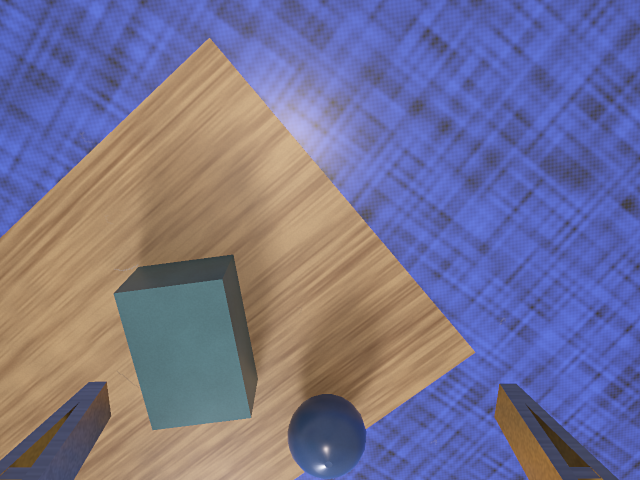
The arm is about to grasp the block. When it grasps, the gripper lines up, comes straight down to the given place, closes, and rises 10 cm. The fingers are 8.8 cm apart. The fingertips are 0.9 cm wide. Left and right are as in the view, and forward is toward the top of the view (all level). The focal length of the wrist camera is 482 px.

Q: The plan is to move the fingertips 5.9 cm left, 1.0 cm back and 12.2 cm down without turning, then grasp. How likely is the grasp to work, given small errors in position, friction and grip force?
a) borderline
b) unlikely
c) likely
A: b

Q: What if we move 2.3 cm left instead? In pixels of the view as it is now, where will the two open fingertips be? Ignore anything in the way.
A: [6, 400] and [398, 401]

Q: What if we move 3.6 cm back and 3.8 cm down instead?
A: [170, 421] and [441, 421]
